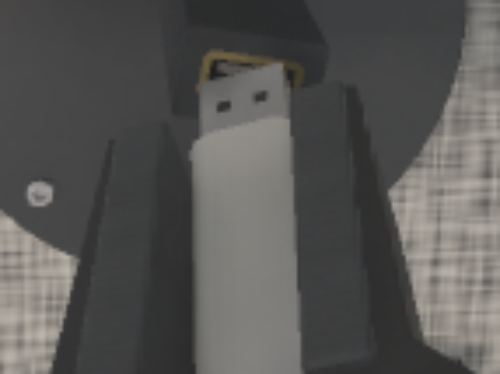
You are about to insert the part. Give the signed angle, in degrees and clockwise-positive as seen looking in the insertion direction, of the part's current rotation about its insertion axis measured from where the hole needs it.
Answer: -29°

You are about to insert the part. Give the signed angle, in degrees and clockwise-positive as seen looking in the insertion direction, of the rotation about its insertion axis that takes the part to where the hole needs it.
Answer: +29°

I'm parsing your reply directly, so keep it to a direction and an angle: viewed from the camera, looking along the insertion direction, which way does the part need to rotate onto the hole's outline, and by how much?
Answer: clockwise 29°

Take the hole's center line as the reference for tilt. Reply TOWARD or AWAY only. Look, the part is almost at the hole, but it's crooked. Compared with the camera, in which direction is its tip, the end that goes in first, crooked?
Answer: TOWARD

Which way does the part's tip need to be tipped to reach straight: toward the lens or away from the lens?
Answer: Away from the lens, by 17°.

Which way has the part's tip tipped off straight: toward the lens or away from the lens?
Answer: Toward the lens, by 17°.

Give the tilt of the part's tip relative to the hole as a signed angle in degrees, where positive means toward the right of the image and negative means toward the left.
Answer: +9°

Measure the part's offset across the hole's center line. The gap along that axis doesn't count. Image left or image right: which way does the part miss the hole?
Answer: Image left

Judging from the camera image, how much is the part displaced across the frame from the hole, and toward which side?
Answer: 1.1 mm toward the left

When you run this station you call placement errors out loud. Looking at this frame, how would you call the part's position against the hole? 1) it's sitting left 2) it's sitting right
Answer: 1
